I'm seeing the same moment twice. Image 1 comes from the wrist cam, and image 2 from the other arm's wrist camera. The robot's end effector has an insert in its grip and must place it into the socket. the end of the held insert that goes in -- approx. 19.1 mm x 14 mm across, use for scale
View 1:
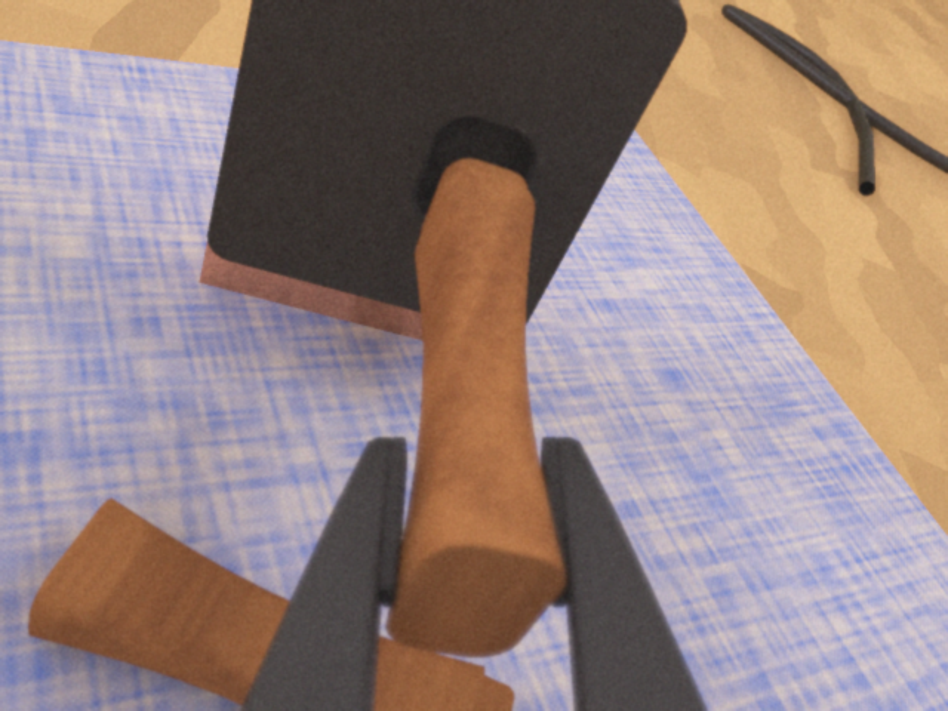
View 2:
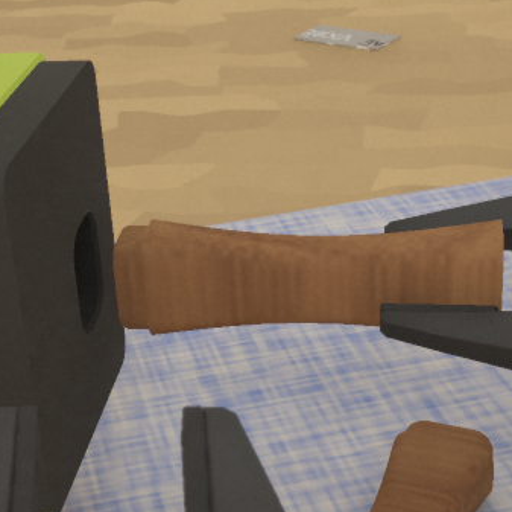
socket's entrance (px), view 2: x=89, y=272
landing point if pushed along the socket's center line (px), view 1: x=473, y=186
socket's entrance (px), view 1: x=473, y=180
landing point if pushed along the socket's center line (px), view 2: x=90, y=276
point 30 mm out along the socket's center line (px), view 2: x=239, y=275
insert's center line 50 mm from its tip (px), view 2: x=382, y=280
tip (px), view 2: x=123, y=276

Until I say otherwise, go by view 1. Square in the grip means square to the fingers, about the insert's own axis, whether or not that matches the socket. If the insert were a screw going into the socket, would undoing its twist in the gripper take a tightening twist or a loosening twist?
It would take a loosening twist of 20 degrees.

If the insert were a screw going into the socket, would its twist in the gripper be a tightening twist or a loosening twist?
It would be a tightening twist of 20 degrees.
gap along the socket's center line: 7 mm

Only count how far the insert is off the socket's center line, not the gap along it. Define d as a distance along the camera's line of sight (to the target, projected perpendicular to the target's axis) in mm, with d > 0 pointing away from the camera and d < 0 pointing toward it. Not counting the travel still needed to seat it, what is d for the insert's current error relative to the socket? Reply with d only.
1

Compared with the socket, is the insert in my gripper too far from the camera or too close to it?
It's too far from the camera.
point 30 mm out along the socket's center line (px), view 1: x=473, y=299
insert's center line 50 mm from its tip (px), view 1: x=472, y=449
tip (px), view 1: x=473, y=210

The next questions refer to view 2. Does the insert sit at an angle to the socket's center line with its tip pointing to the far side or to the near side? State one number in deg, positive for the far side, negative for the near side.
0

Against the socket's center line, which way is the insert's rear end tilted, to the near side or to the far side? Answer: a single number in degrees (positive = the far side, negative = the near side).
0
